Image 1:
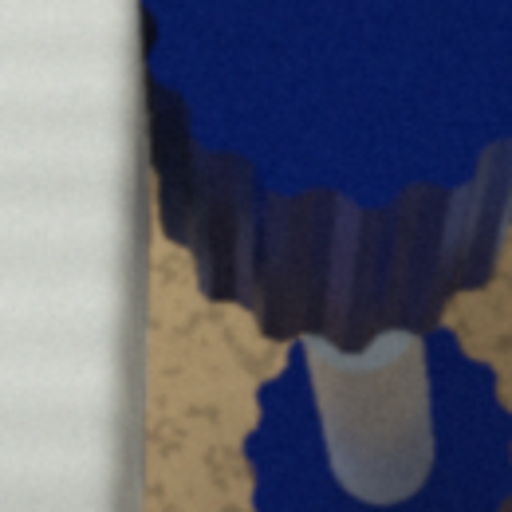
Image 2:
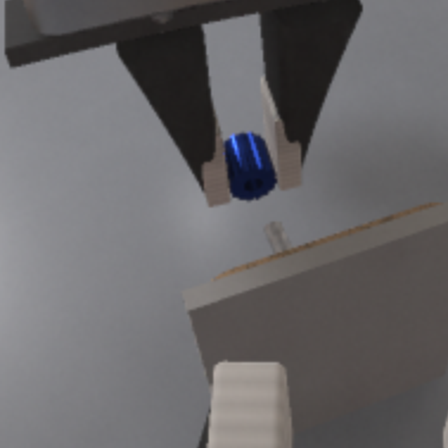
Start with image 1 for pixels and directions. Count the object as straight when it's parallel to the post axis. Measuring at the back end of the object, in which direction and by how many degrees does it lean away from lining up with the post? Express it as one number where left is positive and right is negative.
-6°
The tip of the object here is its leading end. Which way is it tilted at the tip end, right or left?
left
